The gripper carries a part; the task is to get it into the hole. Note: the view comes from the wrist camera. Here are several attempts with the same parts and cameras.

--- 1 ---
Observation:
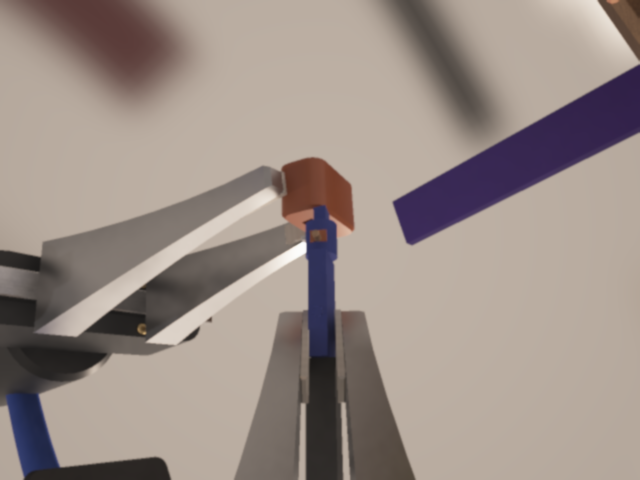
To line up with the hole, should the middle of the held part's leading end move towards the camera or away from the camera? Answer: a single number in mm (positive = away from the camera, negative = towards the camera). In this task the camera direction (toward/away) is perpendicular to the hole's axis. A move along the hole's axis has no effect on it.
10.4
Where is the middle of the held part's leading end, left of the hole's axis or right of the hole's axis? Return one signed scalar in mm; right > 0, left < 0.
3.0
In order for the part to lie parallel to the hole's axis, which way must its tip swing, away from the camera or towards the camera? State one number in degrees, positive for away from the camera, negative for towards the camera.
-2
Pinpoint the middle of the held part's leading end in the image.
(320, 209)

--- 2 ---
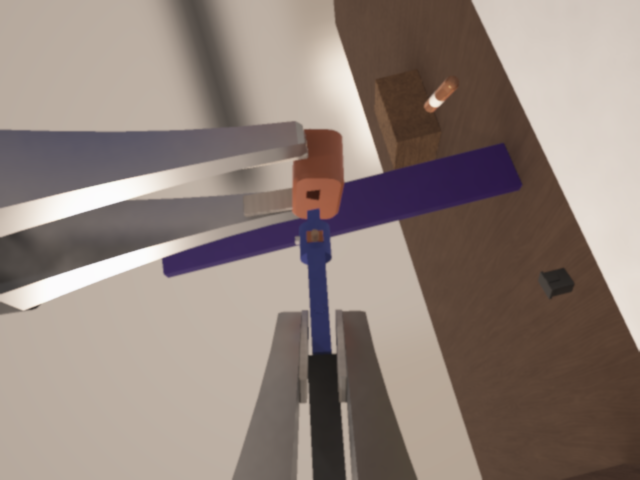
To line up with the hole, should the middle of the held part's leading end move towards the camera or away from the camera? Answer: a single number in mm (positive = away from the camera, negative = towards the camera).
1.3
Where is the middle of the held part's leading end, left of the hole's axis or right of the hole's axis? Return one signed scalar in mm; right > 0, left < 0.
0.0
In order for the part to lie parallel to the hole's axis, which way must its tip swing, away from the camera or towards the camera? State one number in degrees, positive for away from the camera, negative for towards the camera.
-2
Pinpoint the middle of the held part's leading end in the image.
(313, 213)

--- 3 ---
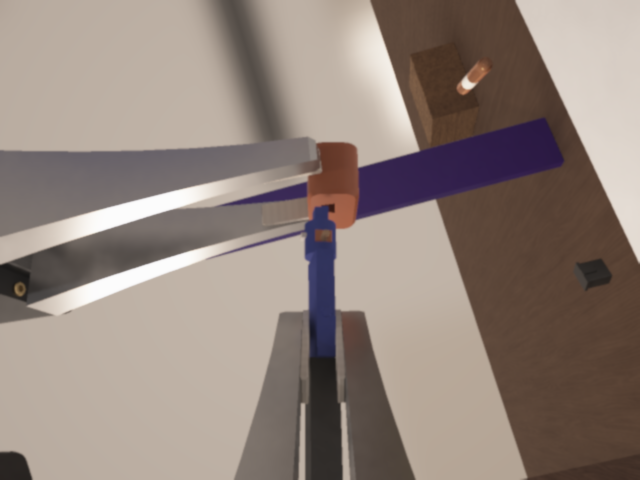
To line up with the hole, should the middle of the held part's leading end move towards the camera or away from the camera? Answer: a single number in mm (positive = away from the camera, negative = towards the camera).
5.1
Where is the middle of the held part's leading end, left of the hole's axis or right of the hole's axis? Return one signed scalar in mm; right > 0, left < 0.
-2.4
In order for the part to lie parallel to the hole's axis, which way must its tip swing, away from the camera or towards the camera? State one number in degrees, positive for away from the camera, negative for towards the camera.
0
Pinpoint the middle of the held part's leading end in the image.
(319, 209)

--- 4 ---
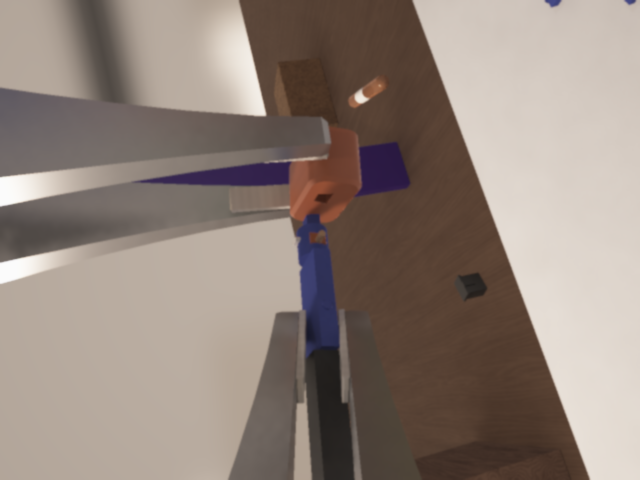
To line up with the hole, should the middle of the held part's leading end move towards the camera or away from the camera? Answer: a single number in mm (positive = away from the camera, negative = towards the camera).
-11.5
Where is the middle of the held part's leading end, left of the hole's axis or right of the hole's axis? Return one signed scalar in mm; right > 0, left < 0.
-3.8
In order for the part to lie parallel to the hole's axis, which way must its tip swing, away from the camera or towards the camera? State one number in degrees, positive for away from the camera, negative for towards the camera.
-11
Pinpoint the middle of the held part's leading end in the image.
(310, 218)

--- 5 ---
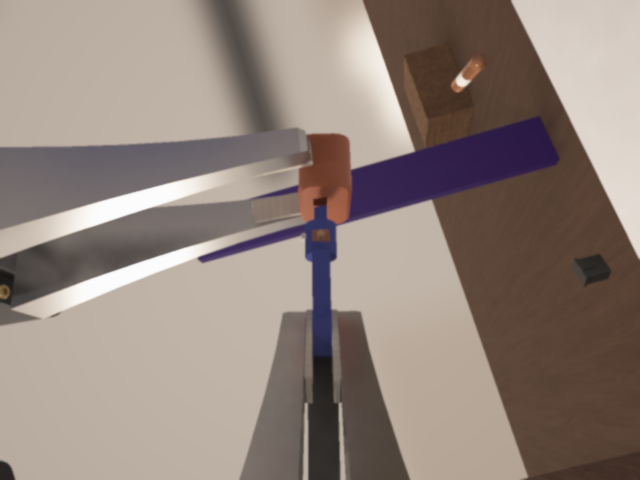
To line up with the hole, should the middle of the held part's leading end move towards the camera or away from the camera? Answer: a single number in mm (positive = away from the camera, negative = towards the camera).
0.0
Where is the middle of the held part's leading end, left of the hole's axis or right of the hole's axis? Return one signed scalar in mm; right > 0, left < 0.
0.0
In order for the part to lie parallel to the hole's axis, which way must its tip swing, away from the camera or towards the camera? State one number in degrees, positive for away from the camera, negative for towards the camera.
0
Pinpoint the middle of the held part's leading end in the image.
(320, 209)

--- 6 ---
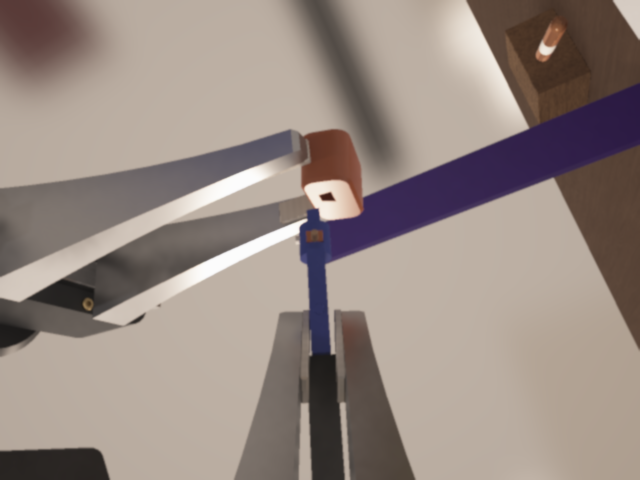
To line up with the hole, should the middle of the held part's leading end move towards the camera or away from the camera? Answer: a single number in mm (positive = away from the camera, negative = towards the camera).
1.6
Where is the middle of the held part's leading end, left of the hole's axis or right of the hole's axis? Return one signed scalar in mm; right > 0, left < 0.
-4.0
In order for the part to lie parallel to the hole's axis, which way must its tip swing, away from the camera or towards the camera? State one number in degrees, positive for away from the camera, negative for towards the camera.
-4
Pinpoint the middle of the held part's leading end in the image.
(313, 212)

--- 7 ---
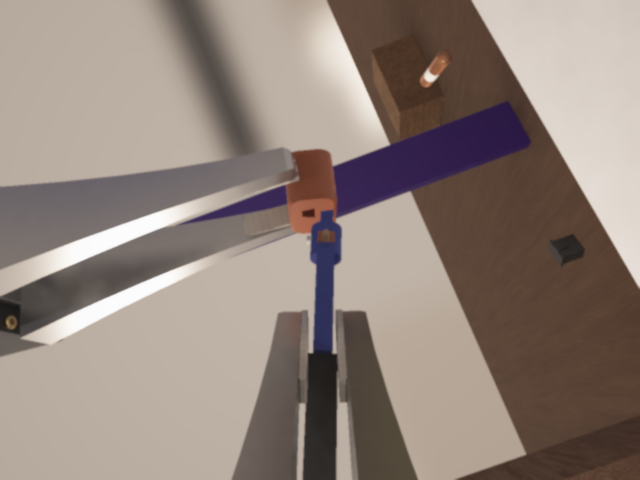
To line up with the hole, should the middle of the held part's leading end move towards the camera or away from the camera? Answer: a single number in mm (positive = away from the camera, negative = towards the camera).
7.5
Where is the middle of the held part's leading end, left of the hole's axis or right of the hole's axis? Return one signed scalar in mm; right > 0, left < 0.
5.3
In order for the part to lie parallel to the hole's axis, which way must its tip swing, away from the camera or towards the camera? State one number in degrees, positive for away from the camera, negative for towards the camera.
-7
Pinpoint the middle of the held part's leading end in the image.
(326, 214)

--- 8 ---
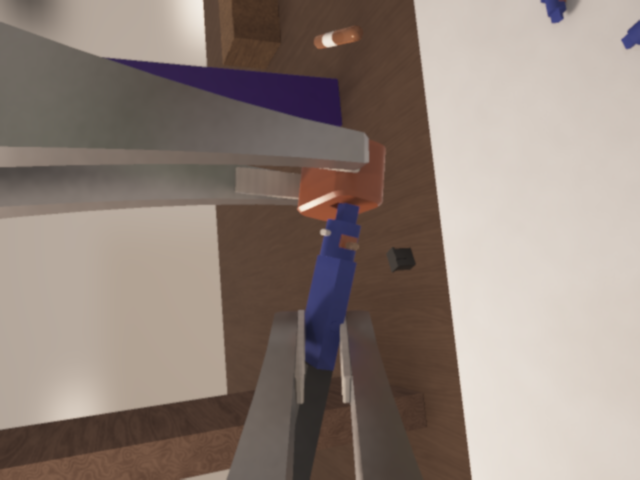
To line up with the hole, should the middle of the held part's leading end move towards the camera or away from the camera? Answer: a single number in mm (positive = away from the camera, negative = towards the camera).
3.8
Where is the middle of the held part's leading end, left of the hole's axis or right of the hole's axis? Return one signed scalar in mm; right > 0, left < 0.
2.2
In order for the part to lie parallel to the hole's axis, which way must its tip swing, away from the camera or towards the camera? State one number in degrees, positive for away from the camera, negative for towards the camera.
11
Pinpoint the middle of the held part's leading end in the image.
(348, 204)
